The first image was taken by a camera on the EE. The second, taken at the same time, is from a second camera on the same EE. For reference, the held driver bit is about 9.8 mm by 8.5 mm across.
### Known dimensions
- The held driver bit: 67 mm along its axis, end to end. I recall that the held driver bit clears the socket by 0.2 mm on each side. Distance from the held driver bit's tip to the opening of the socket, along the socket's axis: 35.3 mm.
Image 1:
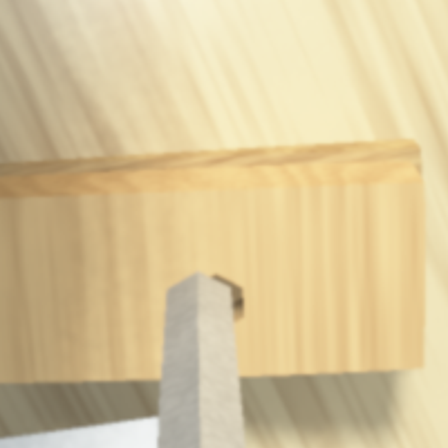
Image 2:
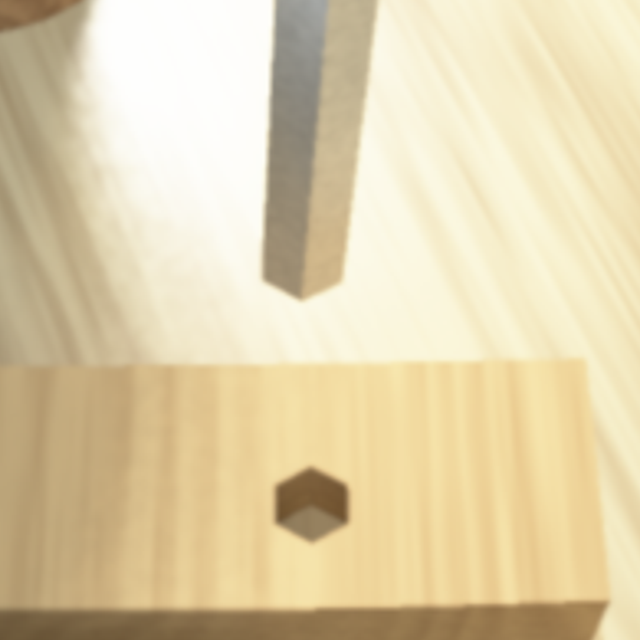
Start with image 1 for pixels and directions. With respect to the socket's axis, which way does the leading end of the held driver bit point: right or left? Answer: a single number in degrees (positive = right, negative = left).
-3
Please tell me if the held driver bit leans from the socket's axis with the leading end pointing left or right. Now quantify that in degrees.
Left, 3°
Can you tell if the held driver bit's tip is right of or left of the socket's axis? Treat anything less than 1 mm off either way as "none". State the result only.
Left
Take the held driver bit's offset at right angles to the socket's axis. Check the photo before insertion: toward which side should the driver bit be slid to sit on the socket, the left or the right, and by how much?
The right, 3 mm
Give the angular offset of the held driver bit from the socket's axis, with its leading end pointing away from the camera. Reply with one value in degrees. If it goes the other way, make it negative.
-1
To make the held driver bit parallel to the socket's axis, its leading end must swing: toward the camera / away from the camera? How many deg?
Away, 1°
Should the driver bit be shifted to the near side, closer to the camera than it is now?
No
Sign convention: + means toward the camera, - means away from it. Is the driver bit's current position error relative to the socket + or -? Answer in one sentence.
The error is +.
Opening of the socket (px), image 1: (217, 303)
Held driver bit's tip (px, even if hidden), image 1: (199, 304)
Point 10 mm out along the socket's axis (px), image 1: (215, 323)
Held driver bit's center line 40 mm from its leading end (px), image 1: (201, 436)
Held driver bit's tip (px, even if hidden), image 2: (301, 264)
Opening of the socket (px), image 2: (311, 504)
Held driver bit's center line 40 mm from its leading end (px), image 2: (322, 25)
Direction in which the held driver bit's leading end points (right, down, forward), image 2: [-0.06, 0.52, 0.85]
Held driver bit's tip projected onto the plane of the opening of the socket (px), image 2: (302, 419)
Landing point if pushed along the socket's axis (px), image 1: (208, 237)
